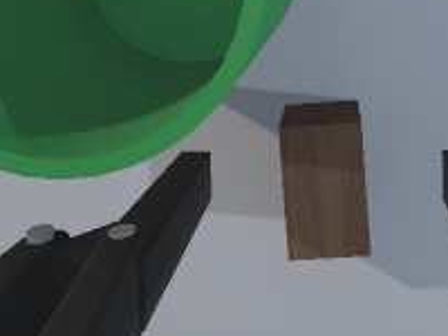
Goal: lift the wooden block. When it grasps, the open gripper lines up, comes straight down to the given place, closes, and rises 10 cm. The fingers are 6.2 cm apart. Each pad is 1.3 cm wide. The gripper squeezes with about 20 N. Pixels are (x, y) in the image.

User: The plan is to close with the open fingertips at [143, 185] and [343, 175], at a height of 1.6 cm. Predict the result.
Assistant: A finger hits the wooden block on the way in.
